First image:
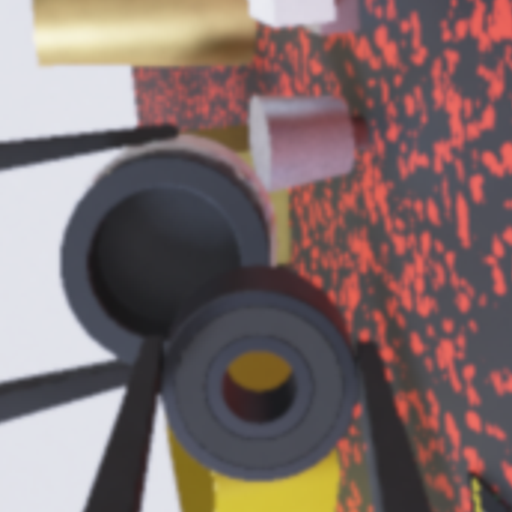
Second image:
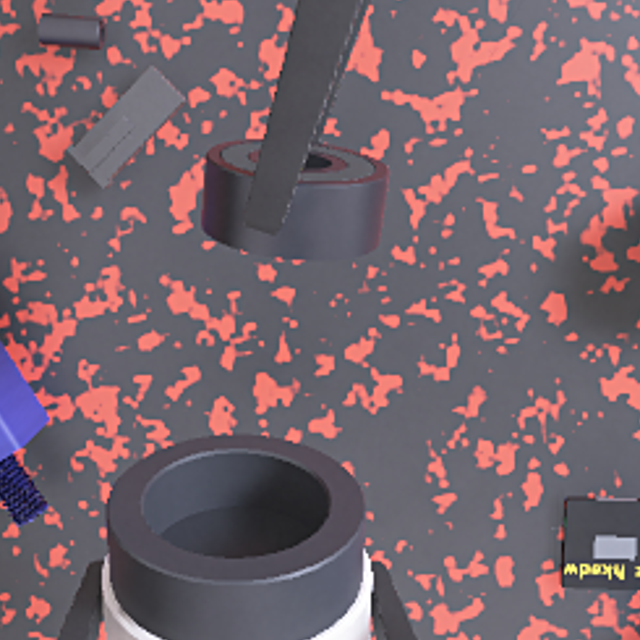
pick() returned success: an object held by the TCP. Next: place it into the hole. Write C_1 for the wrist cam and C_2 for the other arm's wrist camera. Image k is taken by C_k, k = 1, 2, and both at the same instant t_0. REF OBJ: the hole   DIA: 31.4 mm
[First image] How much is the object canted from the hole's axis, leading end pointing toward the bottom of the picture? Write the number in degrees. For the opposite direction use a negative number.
-5

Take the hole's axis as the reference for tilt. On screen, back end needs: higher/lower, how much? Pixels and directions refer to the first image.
Higher, 5°

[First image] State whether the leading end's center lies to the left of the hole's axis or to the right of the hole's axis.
Right

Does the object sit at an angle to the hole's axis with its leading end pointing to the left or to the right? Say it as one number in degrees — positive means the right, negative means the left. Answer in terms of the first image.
0

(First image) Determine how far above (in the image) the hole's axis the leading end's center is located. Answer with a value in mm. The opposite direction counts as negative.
-6.4

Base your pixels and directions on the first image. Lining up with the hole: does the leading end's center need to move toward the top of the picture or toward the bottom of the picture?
Up
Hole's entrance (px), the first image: [164, 263]
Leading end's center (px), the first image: [259, 356]
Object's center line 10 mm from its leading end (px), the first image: [259, 381]
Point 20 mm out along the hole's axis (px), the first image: [154, 286]
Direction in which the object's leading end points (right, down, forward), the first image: [0.01, -0.10, 1.00]
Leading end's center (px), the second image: [290, 230]
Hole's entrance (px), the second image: [235, 498]
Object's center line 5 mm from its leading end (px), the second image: [293, 202]
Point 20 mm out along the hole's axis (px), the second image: [234, 392]
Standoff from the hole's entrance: 41.8 mm
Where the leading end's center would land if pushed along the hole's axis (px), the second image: [287, 442]
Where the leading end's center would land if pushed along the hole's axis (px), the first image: [260, 294]

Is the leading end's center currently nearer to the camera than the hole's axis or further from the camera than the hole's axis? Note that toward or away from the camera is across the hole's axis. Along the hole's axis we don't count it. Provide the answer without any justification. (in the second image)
Further

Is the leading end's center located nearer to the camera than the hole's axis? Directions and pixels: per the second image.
No
